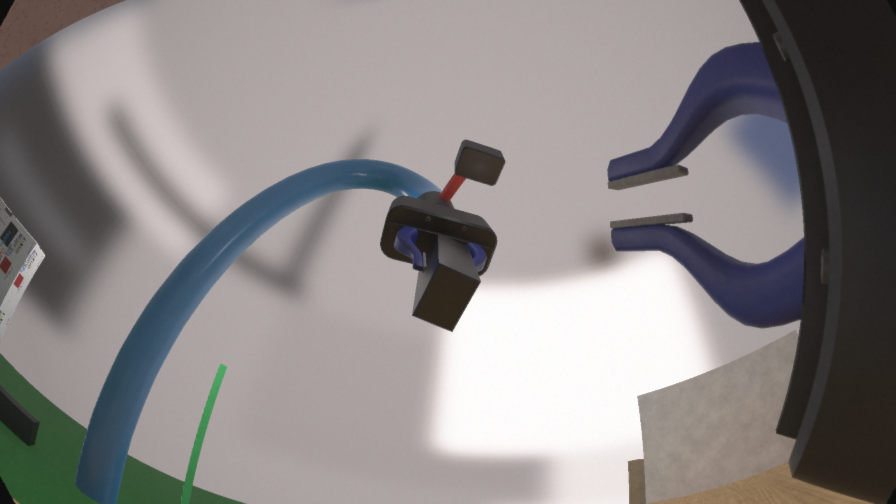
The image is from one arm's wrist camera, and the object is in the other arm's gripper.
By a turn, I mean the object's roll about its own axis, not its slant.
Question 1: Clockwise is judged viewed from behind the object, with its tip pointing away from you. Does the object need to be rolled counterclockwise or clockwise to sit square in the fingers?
Clockwise

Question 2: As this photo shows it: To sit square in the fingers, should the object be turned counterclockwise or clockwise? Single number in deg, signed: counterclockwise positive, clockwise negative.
10

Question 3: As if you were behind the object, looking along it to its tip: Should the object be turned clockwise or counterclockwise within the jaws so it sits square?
Clockwise
